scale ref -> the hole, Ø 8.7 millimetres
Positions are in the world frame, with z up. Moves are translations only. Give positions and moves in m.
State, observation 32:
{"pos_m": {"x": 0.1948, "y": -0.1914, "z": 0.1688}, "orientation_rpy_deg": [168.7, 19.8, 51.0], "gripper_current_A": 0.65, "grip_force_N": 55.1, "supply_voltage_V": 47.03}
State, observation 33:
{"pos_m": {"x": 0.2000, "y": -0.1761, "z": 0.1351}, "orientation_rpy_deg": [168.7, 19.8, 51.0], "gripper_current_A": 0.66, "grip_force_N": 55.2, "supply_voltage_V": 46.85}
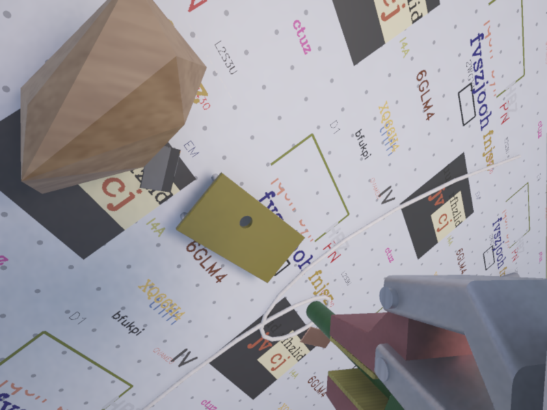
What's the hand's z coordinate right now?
0.1351

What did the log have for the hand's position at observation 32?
{"x": 0.1948, "y": -0.1914, "z": 0.1688}

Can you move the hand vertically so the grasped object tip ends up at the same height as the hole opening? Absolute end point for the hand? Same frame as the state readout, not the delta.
{"x": 0.2000, "y": -0.1761, "z": 0.0458}
